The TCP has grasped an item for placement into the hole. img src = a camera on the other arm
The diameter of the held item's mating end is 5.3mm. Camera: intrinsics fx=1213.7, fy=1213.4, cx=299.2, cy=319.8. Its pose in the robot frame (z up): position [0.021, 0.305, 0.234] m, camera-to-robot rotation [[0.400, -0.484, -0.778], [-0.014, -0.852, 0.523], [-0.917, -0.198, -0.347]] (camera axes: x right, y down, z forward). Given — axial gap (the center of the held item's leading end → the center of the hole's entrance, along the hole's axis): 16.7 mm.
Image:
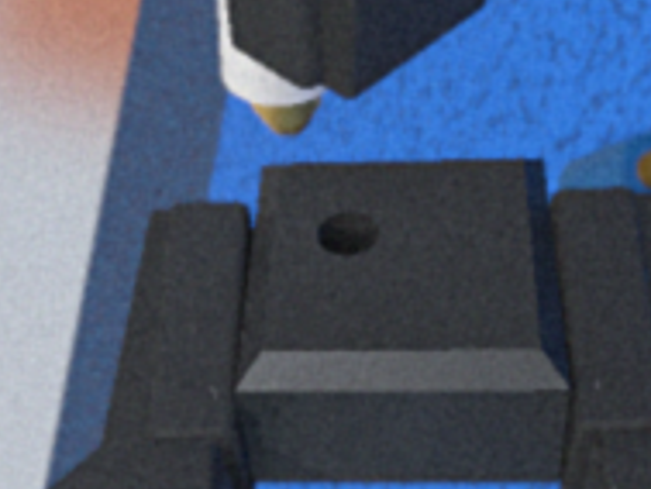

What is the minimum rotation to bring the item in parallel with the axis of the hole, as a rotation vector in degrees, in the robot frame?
[0, 0, 0]

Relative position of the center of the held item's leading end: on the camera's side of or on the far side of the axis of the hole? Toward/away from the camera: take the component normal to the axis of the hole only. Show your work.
Tip at (289, 124), hole at (347, 233)
Gap along the axis ≈ 16.7 mm
Pushed straight in, it lands at (306, 274)
Its miss has a component of 37.0 px towards the camera
Scale that way ≈ 8.22 px/mm
Offset = 37.0 / 8.22 = 4.5 mm
Answer: Camera's side

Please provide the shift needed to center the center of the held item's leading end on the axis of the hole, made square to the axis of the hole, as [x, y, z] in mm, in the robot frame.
[1.0, 4.6, -3.6]

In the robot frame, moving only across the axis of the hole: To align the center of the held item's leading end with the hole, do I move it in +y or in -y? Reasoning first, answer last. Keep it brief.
Move right ≈ 3.9 mm, along [0.46, 0.05, -0.88]
Move away from the camera ≈ 4.5 mm, along [-0.17, 0.98, -0.03]
y: 3.9 × 0.05 + 4.5 × 0.98 = 4.6 mm
Answer: +y

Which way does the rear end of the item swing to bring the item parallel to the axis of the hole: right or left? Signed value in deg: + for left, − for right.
0

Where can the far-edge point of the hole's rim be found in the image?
(345, 211)

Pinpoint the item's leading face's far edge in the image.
(288, 112)

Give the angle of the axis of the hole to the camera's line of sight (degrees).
45°

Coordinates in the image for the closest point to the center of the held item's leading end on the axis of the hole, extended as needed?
(336, 82)

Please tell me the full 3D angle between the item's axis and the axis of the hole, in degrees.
0°
